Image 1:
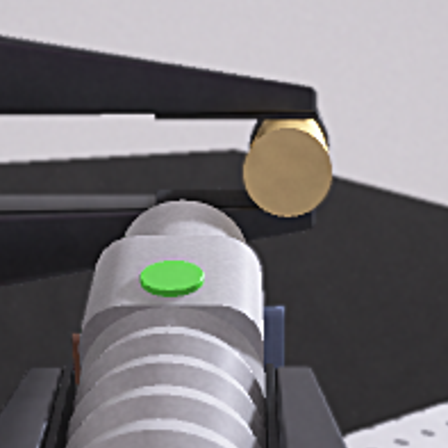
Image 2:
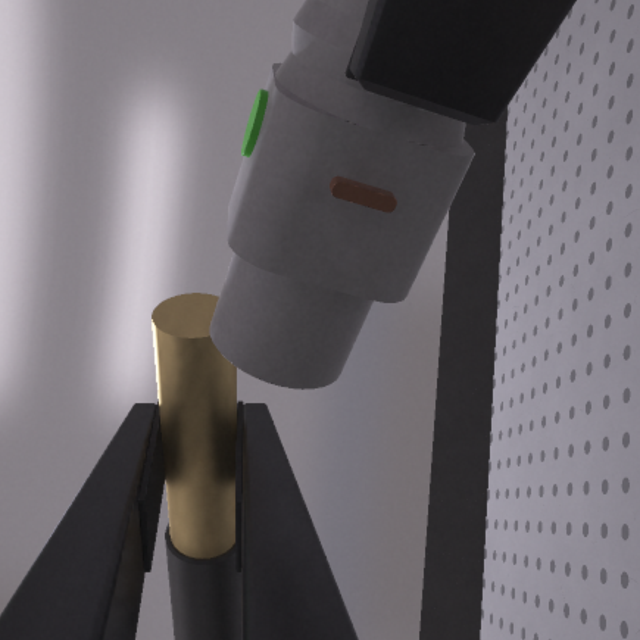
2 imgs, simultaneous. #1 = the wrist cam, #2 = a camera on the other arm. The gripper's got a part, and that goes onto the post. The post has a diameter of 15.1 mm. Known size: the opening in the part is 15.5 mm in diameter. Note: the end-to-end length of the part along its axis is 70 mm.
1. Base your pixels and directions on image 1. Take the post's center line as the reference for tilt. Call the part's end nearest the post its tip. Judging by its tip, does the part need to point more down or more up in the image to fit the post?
down
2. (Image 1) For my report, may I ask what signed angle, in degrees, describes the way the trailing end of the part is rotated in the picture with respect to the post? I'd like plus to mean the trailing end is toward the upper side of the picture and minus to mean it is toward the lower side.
-17°
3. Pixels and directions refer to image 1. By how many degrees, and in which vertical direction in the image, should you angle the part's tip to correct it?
17° down
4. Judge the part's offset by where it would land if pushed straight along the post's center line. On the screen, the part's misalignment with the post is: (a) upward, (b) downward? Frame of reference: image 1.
(b) downward
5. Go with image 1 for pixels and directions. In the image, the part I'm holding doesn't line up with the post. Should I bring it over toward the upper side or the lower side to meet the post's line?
upper
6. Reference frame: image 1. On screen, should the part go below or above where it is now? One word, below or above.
above
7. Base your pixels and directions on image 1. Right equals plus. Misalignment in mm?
-17.2 mm
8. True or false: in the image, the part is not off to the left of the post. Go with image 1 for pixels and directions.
False
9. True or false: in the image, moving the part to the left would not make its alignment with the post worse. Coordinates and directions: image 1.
False
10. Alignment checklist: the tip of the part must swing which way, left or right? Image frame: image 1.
right
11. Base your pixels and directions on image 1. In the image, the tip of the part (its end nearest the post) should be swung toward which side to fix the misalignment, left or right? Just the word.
right
